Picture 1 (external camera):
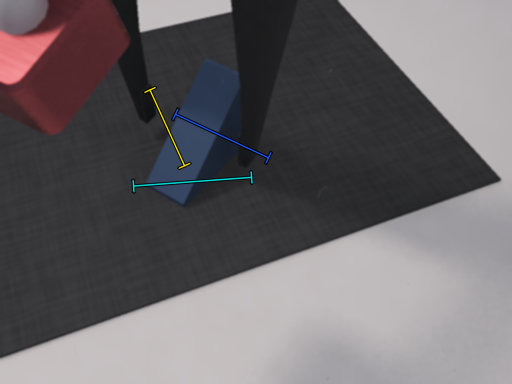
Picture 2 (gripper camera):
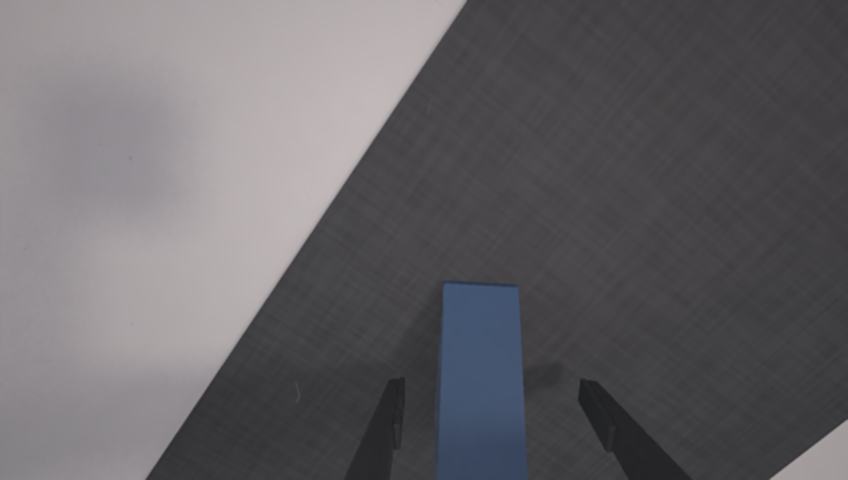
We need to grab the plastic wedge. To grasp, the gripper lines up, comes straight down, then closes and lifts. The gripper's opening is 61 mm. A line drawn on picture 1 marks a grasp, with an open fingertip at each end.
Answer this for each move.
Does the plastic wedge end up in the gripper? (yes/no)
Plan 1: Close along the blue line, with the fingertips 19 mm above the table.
yes
